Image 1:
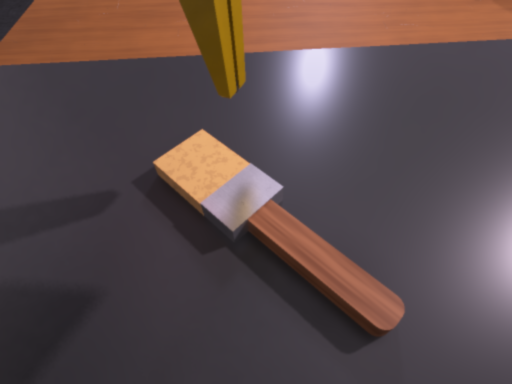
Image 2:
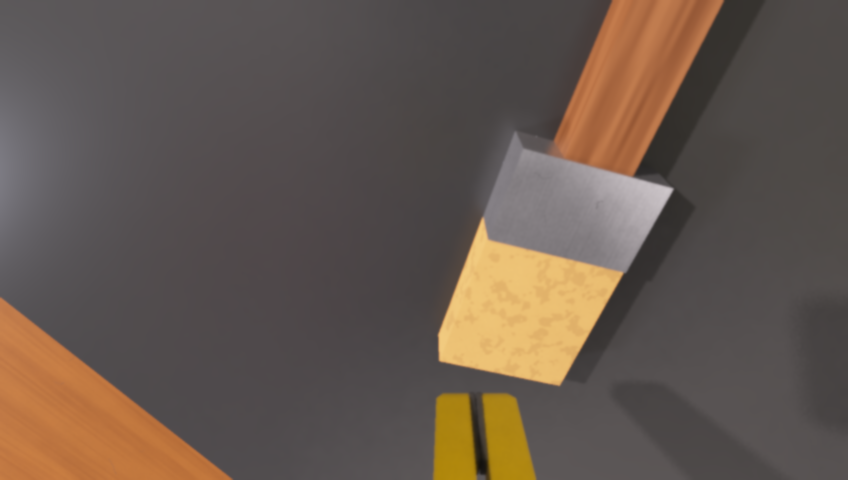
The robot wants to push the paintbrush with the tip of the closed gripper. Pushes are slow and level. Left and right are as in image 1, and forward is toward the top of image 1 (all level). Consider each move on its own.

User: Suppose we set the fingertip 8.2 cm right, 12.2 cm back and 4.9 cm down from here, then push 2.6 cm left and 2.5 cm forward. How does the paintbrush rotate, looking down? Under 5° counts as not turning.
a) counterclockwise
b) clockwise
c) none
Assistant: c

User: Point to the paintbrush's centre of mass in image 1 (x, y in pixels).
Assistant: [253, 209]

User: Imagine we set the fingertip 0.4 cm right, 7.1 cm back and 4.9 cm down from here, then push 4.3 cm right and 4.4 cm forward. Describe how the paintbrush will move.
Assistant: It slides, and turns counterclockwise by about 40° (seen from above).

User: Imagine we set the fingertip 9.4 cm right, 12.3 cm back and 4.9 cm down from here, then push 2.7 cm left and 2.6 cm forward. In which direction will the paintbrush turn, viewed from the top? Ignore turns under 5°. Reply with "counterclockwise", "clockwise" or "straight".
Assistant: straight

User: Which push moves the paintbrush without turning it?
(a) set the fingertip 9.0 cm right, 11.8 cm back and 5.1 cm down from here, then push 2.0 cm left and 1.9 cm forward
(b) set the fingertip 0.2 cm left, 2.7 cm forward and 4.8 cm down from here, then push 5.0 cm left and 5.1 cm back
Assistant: (a)

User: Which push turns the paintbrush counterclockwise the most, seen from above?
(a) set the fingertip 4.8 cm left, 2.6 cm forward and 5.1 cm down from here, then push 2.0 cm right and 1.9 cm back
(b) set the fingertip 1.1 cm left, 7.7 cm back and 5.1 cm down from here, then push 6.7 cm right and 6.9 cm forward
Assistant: (b)

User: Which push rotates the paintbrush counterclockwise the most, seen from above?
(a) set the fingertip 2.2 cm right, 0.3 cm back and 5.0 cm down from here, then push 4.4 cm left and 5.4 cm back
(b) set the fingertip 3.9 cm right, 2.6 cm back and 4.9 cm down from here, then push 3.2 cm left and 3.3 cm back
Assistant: (a)

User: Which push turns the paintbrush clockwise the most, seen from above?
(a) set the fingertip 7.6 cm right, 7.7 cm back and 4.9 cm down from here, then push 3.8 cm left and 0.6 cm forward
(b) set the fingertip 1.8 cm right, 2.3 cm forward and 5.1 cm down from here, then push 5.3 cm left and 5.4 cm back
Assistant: (a)

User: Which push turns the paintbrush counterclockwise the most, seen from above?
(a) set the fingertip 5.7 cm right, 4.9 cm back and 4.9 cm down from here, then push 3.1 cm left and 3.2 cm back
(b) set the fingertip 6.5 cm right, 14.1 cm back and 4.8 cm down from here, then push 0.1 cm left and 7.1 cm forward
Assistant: (b)
